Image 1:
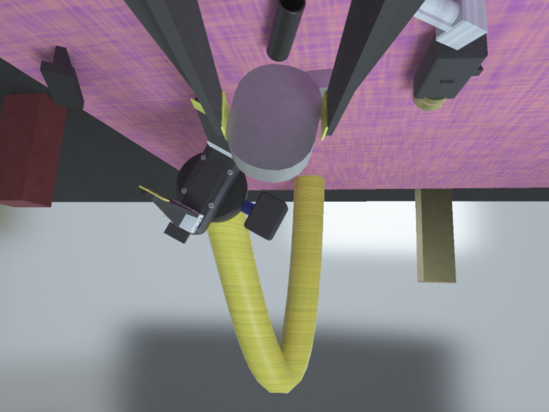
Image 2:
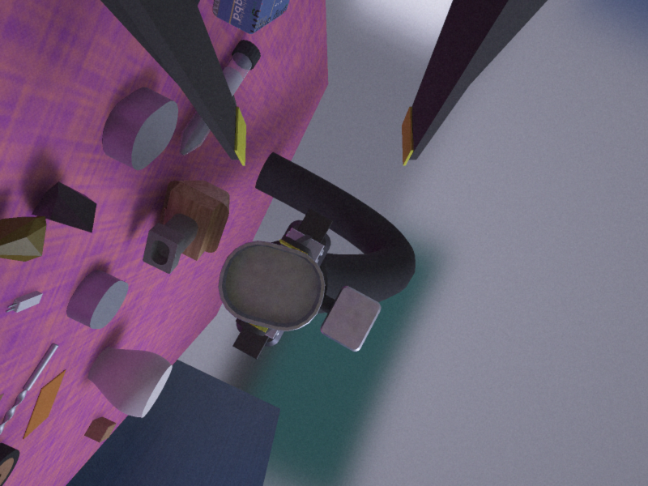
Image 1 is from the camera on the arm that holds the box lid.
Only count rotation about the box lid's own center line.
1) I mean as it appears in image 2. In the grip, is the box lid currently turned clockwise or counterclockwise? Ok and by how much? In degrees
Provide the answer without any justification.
Counterclockwise, 13°
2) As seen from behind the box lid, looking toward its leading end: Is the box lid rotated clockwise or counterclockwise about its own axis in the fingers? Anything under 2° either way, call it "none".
Clockwise
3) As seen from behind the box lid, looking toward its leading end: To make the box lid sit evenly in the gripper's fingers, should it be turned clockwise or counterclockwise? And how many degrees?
Counterclockwise, 13°
